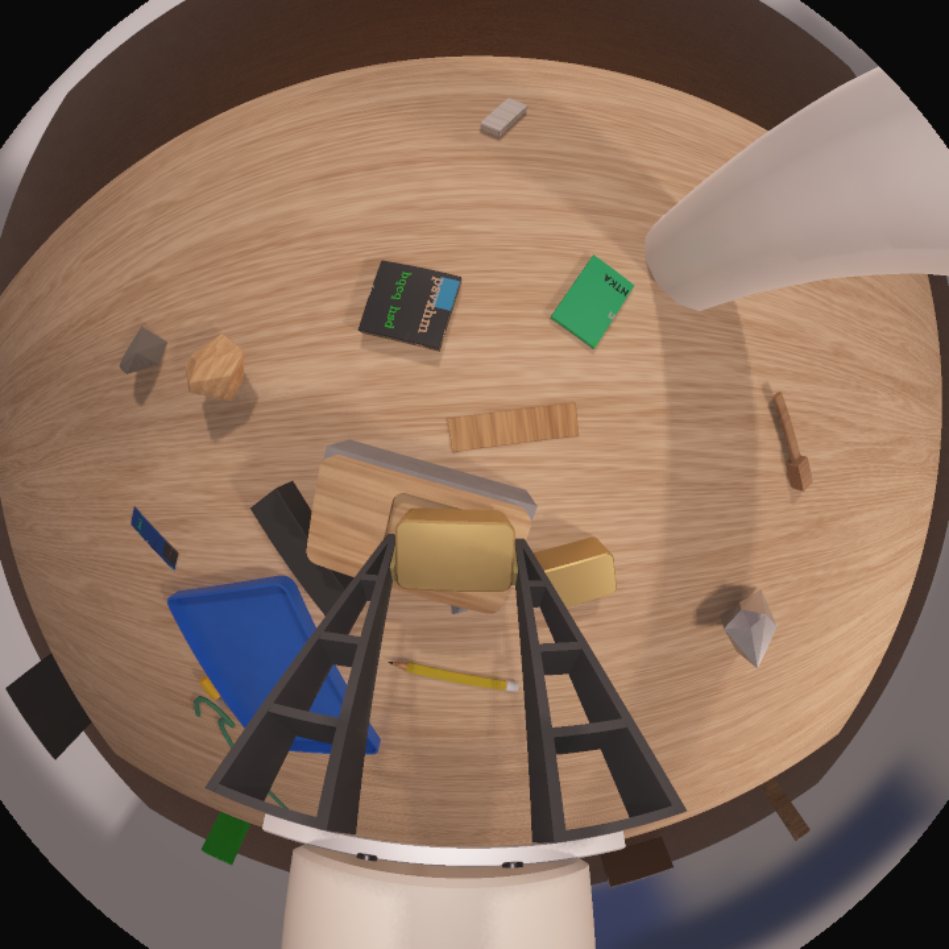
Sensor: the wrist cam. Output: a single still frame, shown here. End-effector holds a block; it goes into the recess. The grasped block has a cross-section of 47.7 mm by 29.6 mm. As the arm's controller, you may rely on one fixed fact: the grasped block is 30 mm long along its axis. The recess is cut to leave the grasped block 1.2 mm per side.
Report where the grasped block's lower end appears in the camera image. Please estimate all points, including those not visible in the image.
(455, 539)
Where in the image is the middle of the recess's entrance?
(436, 534)
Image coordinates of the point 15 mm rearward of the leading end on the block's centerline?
(454, 547)
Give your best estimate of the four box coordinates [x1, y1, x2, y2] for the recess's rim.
[381, 490, 495, 575]
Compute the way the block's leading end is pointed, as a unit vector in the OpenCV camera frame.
[-0.04, -0.08, 1.00]
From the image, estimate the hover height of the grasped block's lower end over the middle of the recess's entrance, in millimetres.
5.4
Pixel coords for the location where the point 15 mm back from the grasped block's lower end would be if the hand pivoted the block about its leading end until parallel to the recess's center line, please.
(454, 551)
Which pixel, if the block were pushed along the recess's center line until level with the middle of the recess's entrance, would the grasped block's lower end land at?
(455, 535)
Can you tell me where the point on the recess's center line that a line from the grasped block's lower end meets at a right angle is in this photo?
(435, 538)
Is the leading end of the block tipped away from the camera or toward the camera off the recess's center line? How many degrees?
6.3 degrees away
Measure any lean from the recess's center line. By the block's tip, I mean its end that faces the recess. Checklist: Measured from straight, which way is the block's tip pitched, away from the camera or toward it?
The tip is pitched 6.3° away from the camera.
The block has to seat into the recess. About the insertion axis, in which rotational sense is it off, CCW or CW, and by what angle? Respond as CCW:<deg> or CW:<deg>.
CCW:14.2
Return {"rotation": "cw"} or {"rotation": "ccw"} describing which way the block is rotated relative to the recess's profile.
{"rotation": "ccw"}
